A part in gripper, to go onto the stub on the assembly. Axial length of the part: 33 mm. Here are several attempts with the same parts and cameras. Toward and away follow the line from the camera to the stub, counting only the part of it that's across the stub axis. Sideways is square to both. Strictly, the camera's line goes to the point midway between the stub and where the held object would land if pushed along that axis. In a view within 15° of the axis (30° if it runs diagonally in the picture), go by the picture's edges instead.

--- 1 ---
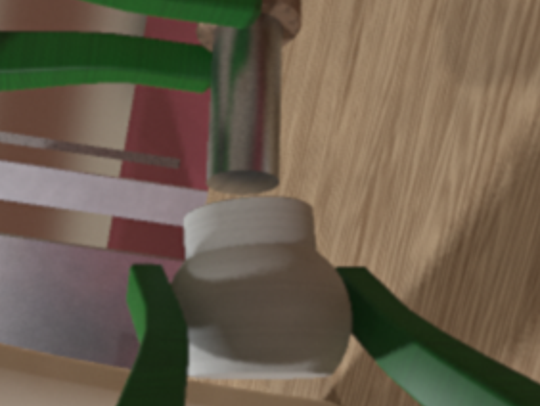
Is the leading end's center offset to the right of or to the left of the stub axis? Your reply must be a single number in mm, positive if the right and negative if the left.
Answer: 1.0
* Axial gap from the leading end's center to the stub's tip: 5.4 mm

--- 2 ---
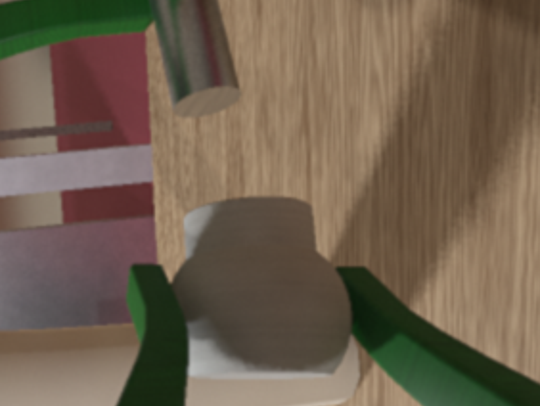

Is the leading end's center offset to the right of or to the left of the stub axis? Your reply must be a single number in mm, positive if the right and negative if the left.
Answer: 2.6
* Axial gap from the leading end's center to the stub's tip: 25.1 mm

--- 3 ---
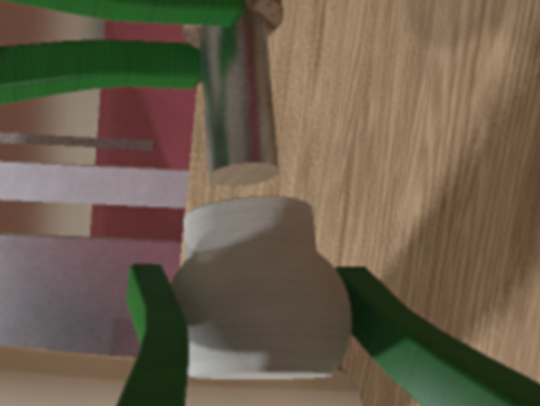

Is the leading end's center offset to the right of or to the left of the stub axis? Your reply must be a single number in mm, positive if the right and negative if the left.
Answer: 0.0
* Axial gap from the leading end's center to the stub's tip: 8.7 mm

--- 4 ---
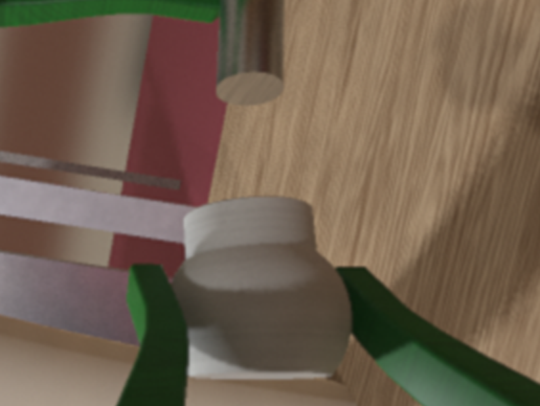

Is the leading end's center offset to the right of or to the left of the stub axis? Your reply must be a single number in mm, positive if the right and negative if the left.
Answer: 0.1
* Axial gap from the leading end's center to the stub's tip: 30.2 mm

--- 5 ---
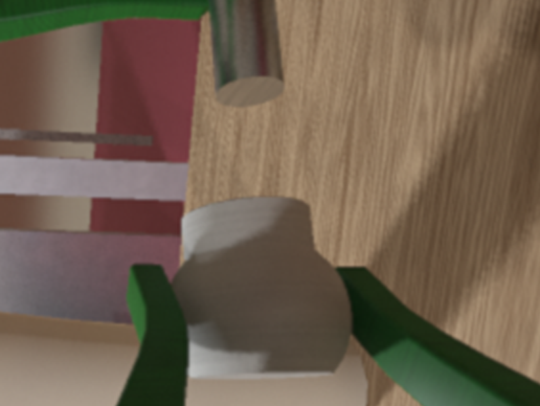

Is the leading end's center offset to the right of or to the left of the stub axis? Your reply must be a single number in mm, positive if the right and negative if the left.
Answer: -3.2
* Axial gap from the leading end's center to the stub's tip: 27.6 mm

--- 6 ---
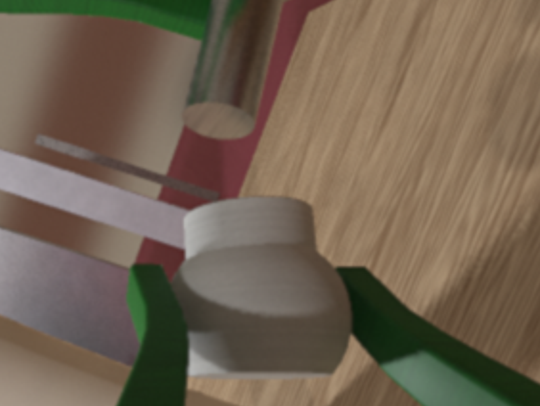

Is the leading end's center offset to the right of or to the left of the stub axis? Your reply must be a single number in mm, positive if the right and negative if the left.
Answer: 9.6
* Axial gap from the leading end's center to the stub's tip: 13.7 mm

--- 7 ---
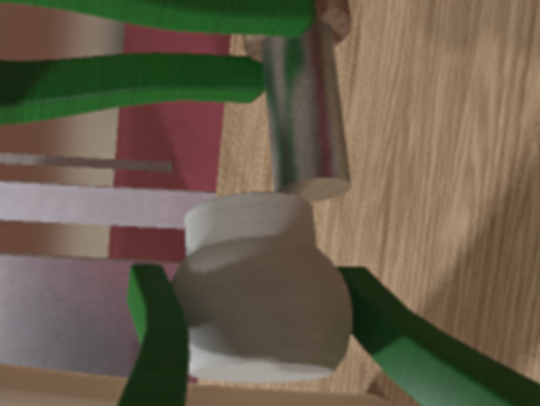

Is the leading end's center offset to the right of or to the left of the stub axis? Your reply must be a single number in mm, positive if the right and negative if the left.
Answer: -12.7
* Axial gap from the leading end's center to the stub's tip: 3.2 mm

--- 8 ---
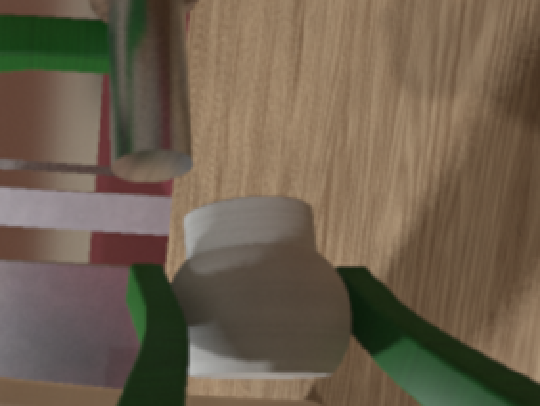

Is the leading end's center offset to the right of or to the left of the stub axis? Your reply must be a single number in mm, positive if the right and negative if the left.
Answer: 16.7
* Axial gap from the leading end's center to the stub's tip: 0.7 mm
